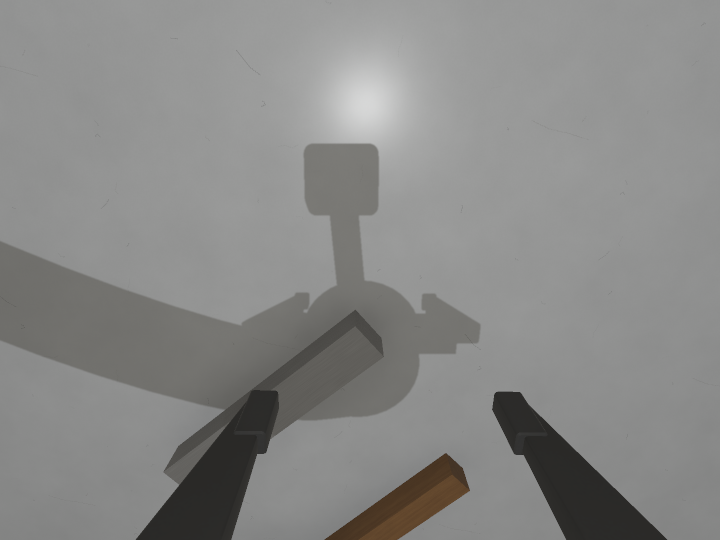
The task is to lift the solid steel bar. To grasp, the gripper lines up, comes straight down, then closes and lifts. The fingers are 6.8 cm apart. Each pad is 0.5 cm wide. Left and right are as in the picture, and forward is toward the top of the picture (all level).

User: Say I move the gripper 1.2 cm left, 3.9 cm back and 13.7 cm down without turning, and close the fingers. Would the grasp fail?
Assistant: Yes
